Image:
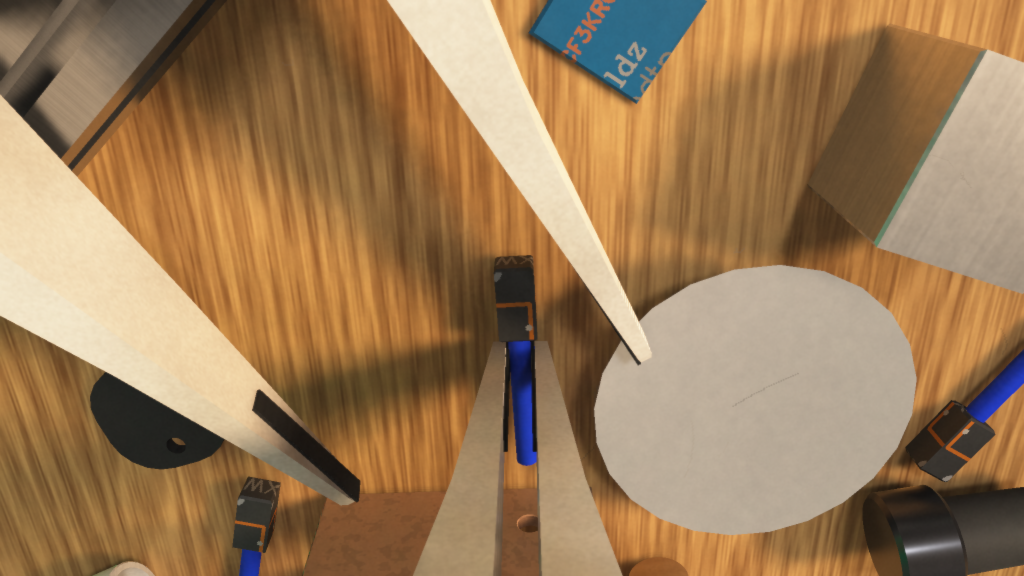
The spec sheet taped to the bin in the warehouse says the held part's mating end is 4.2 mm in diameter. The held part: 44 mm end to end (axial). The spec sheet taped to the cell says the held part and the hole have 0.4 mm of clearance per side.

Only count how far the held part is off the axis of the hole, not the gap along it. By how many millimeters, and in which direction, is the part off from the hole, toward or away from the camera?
5 mm away from the camera

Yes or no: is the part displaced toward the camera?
No
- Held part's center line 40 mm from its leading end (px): (514, 279)
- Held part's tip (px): (527, 460)
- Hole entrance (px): (529, 523)

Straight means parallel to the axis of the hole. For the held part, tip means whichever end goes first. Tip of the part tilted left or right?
Right

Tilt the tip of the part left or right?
Left
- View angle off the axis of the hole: 49 degrees
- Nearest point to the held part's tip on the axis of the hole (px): (528, 476)
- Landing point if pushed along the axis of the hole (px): (528, 506)

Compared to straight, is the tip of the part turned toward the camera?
Yes

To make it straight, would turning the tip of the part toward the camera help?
No
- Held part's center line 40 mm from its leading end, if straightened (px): (520, 282)
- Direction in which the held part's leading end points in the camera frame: [0.07, 0.92, 0.40]
